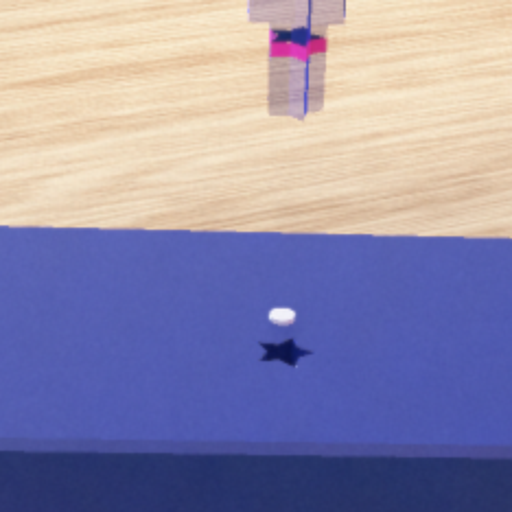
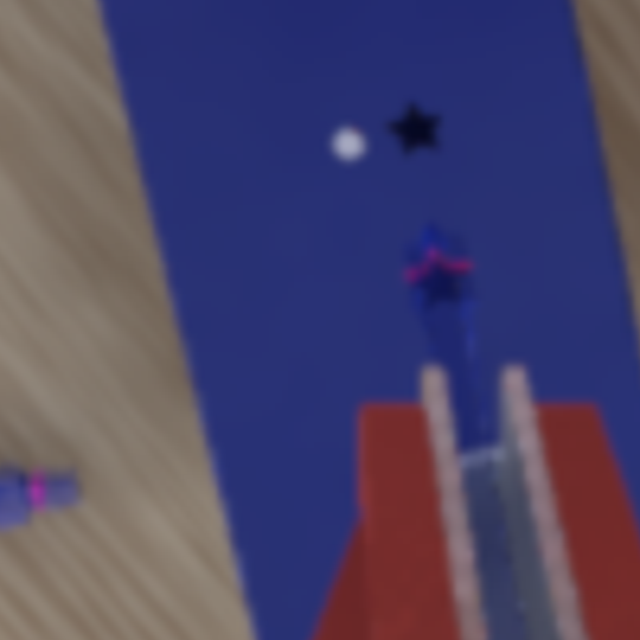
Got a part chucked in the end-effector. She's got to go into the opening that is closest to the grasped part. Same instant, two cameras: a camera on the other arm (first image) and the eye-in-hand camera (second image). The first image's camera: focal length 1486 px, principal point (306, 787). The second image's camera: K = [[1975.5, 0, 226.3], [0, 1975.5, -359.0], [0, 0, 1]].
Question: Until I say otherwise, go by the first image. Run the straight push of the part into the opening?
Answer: Yes. It's lined up and straight, so slide it straight in.
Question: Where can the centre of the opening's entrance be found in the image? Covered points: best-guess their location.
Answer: (284, 351)
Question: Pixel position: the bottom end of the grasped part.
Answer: (292, 109)
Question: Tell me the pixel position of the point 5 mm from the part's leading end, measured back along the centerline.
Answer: (295, 31)
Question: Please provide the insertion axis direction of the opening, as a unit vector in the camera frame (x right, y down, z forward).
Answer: [-0.04, 0.71, 0.71]
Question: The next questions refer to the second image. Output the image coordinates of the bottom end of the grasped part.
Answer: (434, 247)
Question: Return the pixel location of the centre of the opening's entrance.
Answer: (416, 129)
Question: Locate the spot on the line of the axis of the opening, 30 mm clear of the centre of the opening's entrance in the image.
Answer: (452, 343)
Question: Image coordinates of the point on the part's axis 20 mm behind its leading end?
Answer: (464, 420)
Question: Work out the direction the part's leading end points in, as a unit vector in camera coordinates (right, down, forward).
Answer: [0.02, -0.19, 0.98]
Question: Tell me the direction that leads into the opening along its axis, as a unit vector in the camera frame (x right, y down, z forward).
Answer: [0.02, -0.19, 0.98]
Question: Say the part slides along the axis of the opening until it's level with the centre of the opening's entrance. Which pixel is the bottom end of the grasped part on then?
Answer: (415, 130)
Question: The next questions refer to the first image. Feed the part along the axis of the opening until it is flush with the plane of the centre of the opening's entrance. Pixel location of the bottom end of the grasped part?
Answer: (283, 350)
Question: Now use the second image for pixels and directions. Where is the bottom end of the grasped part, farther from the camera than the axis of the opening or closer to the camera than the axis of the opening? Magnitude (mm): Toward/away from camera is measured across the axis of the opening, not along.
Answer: 0 mm
